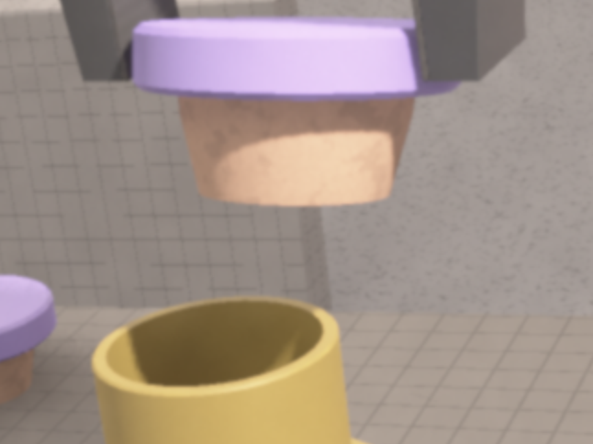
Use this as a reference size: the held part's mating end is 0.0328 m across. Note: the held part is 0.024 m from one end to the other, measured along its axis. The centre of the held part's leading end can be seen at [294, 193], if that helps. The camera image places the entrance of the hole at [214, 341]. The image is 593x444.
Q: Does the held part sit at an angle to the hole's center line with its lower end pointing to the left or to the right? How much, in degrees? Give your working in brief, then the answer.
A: Lower end at [294, 193]
20 mm back along its center line: [296, 50]
If it were straight, that would be at [277, 55]
The difference has a component of 20.6 px to the right
At about 7.23 px/mm, that's 20.6 / 7.23 = 2.8 mm
Its back end leans asin(2.8 / 20) = 8° that way, so its lower end points to the left
Answer: left, 8°
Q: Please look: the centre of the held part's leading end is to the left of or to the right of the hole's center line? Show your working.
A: Lower end at [294, 193], hole at [214, 341]
Gap along the axis ≈ 24.6 mm
Pushed straight in, it lands at [313, 351]
Its miss has a component of 97.0 px to the right
Scale that way ≈ 6.69 px/mm
Offset = 97.0 / 6.69 = 14.5 mm
Answer: right
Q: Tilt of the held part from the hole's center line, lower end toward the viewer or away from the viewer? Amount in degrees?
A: toward, 11°
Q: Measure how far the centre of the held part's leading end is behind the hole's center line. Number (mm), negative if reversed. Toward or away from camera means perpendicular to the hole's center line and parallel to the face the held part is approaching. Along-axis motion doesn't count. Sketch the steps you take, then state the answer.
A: Lower end at [294, 193], hole at [214, 341]
Gap along the axis ≈ 24.6 mm
Pushed straight in, it lands at [313, 351]
Its miss has a component of 23.0 px toward the viewer
Scale that way ≈ 2.52 px/mm
Offset = 23.0 / 2.52 = 9.1 mm
Answer: -9.1
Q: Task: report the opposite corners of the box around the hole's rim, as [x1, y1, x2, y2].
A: [105, 300, 323, 387]
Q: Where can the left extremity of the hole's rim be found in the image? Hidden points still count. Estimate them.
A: [105, 356]
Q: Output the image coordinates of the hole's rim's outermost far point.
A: [211, 303]
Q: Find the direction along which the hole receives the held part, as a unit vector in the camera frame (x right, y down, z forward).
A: [0.15, 0.90, 0.41]
